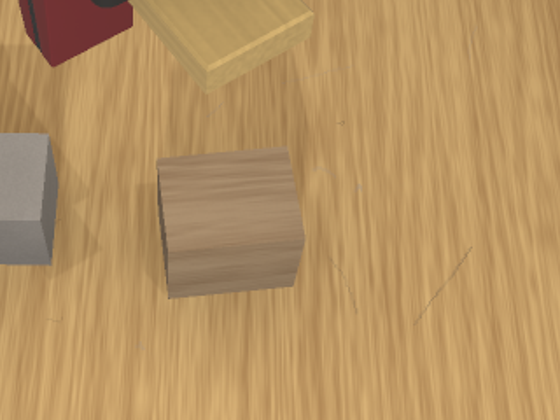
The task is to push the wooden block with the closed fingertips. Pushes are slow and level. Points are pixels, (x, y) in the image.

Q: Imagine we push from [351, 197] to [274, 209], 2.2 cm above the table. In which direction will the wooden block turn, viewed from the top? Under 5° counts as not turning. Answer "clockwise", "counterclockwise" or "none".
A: none
